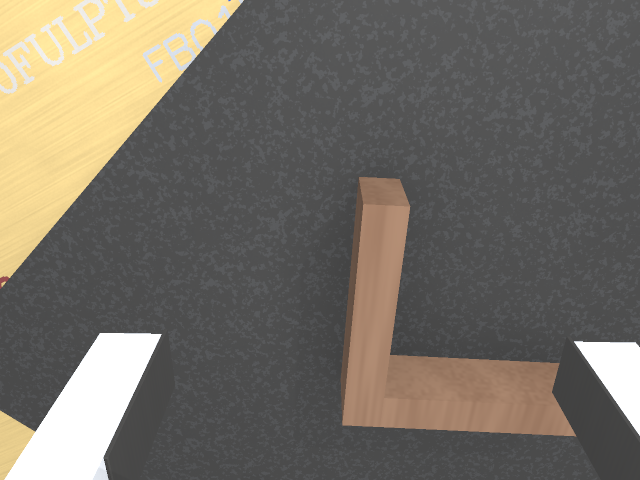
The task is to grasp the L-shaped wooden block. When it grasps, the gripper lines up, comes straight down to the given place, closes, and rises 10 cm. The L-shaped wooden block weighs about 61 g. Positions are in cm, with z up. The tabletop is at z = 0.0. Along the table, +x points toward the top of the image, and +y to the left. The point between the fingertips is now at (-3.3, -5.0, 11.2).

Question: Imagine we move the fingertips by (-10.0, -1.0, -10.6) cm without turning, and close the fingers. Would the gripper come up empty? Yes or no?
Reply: Yes
